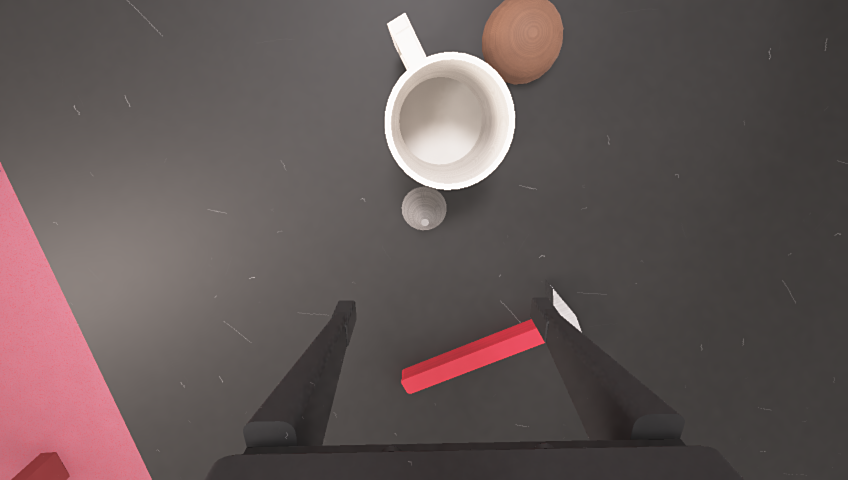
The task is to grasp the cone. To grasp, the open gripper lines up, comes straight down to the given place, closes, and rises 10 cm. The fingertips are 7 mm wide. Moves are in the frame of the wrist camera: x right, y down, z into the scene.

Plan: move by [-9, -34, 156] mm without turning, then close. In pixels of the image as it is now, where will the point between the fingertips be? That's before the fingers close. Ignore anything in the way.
[423, 236]

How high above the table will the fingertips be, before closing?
24 mm

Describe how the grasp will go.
The fingers miss it, and close on air.

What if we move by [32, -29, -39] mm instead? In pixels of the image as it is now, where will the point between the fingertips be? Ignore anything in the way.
[544, 246]

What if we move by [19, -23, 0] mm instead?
[486, 258]

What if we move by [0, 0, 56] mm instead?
[438, 290]

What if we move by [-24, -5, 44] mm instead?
[397, 285]
